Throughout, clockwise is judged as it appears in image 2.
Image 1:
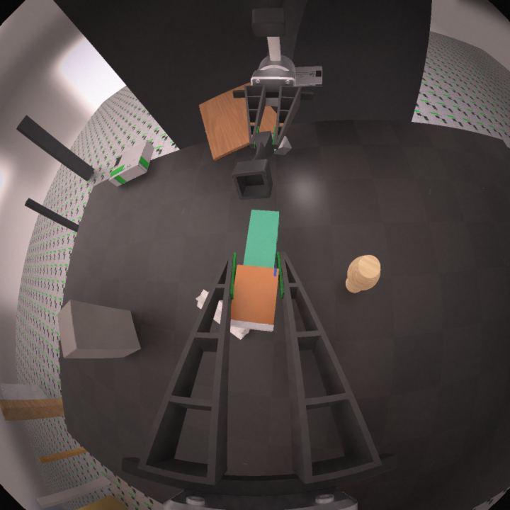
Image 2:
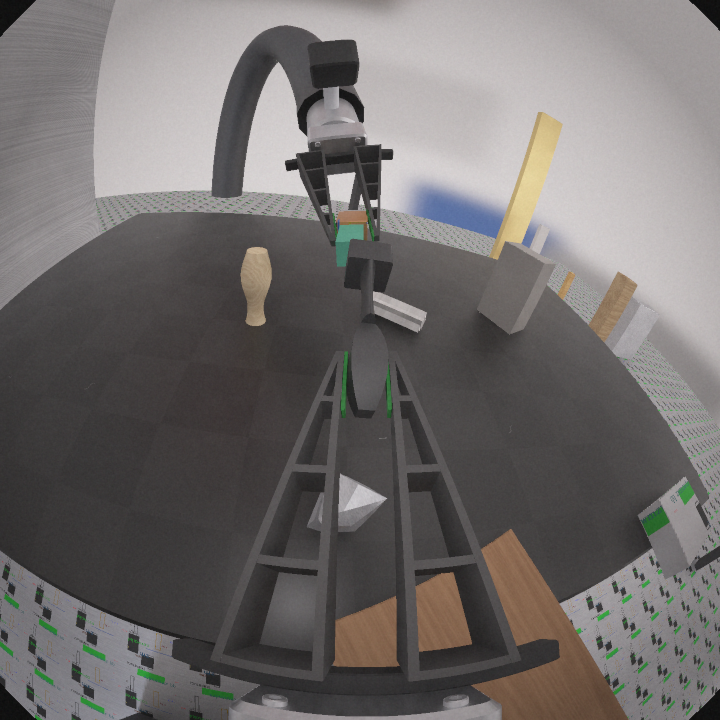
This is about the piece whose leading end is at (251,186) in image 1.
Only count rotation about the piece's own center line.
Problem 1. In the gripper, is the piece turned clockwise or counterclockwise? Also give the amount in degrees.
9.8 degrees clockwise
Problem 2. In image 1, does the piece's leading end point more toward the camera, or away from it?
Toward
